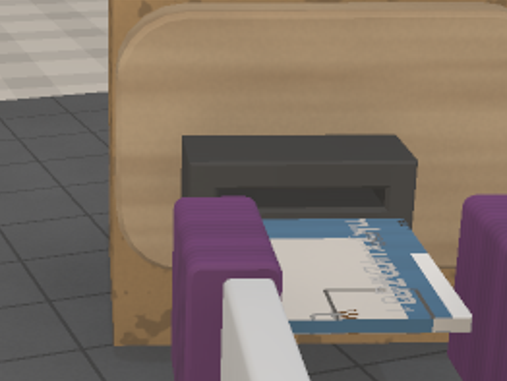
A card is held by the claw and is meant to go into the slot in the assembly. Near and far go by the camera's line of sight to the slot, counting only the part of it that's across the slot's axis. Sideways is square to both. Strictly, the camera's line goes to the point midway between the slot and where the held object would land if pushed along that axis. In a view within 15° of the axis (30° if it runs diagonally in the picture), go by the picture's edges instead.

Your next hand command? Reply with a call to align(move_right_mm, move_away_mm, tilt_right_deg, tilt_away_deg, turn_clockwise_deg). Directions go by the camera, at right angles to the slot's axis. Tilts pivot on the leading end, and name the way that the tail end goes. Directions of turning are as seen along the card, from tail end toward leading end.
align(-0.1, -0.1, 0, 0, 0)
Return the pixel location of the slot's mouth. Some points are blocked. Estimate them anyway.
(302, 199)
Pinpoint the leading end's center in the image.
(315, 225)
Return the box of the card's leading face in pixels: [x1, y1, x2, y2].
[229, 217, 402, 233]
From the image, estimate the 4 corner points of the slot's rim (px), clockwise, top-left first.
(218, 191), (386, 189), (385, 208), (217, 209)
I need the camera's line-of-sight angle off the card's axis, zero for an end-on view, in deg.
23
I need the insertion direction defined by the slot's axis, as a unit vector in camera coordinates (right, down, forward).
[-0.02, -0.33, 0.94]
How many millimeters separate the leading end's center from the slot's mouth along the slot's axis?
10.5 mm
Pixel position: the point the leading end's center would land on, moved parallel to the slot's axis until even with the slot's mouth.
(303, 200)
